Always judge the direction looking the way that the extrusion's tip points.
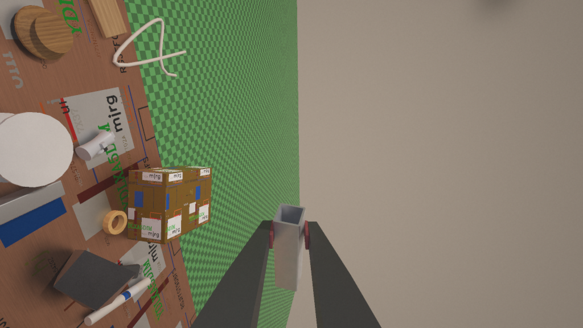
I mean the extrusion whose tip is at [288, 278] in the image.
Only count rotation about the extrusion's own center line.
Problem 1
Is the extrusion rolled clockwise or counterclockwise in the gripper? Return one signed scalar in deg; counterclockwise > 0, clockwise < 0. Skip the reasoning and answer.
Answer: -14

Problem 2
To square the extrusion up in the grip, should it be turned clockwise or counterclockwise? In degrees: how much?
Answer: 14 degrees counterclockwise
